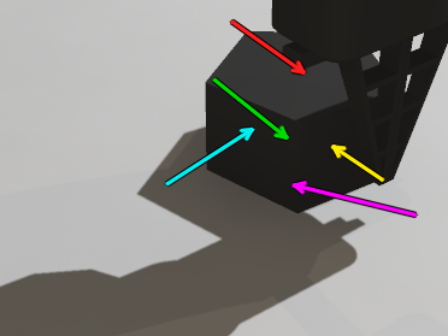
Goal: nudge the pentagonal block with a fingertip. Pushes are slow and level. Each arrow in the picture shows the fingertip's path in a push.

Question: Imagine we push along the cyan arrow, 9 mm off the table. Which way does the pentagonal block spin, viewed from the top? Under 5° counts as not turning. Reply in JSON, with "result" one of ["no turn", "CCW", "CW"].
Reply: {"result": "CW"}
